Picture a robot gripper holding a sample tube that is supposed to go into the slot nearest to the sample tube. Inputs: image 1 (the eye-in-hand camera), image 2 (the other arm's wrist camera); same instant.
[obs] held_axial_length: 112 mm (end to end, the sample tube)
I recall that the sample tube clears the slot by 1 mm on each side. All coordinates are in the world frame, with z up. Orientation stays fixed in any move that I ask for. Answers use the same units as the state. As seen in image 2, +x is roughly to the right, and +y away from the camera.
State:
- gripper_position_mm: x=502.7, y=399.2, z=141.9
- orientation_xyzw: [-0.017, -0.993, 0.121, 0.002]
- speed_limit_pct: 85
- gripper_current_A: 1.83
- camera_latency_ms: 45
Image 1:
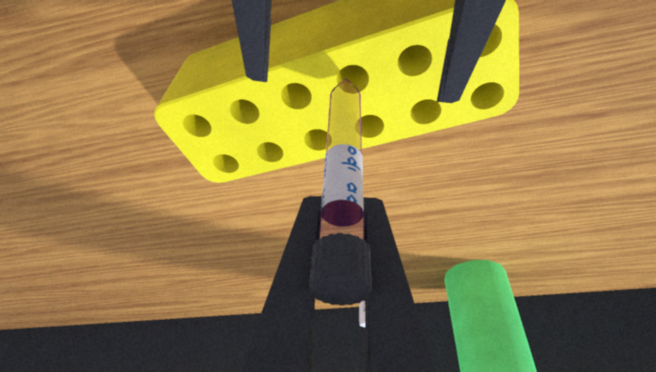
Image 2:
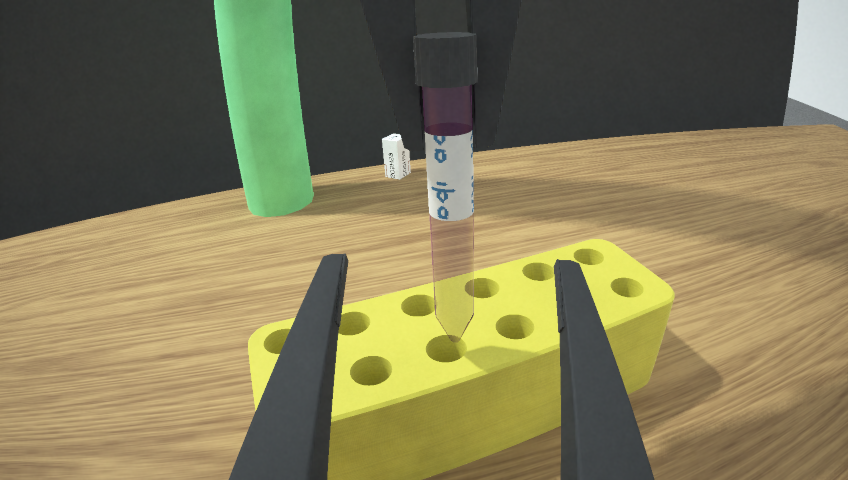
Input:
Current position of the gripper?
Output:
x=502.7, y=399.2, z=141.9
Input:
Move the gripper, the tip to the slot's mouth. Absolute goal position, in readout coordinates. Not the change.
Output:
x=499.2, y=402.0, z=135.1
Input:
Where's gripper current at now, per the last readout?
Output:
1.83 A
